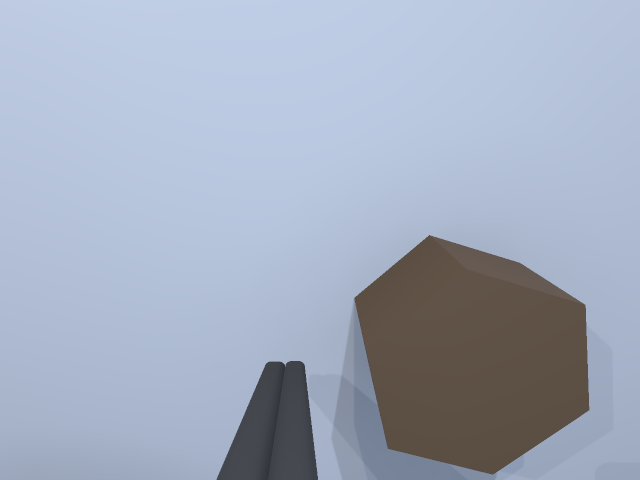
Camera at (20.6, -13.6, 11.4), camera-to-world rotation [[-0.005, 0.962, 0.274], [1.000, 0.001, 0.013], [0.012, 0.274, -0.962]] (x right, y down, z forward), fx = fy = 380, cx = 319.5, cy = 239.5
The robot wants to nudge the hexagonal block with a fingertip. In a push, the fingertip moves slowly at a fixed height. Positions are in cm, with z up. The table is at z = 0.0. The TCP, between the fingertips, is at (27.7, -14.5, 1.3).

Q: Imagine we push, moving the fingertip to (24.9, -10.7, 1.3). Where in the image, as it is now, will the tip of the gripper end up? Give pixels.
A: (415, 287)

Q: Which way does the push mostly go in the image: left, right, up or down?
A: right

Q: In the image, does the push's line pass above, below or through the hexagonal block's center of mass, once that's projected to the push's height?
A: Above it

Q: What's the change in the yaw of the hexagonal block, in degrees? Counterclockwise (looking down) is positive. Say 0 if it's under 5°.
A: -34
